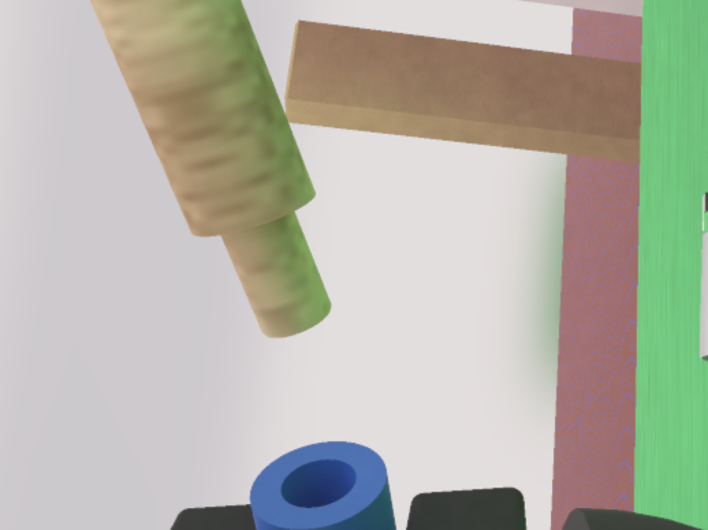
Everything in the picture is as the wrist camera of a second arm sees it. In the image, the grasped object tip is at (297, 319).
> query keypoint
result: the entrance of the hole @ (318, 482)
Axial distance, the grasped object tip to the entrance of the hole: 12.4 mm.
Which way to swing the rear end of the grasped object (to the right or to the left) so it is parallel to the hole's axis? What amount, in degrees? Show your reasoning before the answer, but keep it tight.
Leading end at (297, 319)
20 mm back along its center line: (190, 58)
If it were straight, that would be at (245, 52)
The difference has a component of 56.3 px to the left
At about 15.88 px/mm, that's 56.3 / 15.88 = 3.5 mm
Its rear end leans asin(3.5 / 20) = 10° that way, so its leading end points to the right
So: 10° right

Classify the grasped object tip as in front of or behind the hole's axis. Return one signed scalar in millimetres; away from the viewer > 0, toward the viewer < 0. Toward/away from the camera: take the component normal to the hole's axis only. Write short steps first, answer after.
Leading end at (297, 319), hole at (318, 482)
Gap along the axis ≈ 12.4 mm
Pushed straight in, it lands at (324, 460)
Its miss has a component of 20.7 px away from the viewer
Scale that way ≈ 8.01 px/mm
Offset = 20.7 / 8.01 = 2.6 mm
So: 2.6

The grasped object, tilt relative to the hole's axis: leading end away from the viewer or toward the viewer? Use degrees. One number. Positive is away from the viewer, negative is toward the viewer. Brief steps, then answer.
If it were straight, the grasped object would be seen about 61° from end-on
It's seen about 68° from end-on
Its rear end leans 68 - 61 = 7° away from the viewer, so its leading end points toward the viewer
So: -7
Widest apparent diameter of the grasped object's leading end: 75 px
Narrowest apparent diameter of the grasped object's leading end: 27 px
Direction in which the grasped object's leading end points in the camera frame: [0.28, 0.90, 0.35]
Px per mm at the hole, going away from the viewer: 8.2
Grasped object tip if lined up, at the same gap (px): (290, 339)
